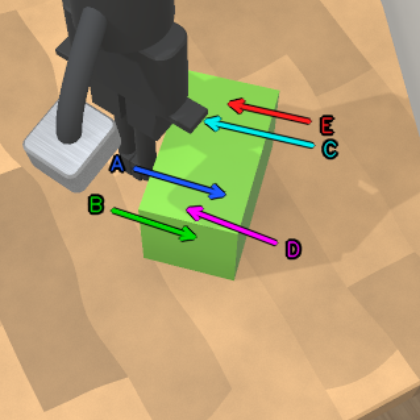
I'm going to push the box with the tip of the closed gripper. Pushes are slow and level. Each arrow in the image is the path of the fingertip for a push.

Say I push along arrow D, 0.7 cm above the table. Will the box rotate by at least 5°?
Yes.
